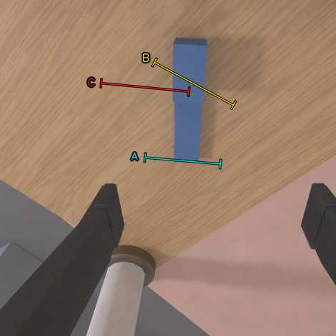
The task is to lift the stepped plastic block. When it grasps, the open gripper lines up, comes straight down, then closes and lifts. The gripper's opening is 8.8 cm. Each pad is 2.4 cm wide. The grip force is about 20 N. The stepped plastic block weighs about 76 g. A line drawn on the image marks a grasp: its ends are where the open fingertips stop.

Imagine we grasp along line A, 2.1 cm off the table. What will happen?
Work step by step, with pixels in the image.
Open fingertips: [145, 157] and [220, 163]
Way in: clear.
Between the pads: nothing. They close 1.1 cm short of it.
Answer: The fingers miss it, and close on air.
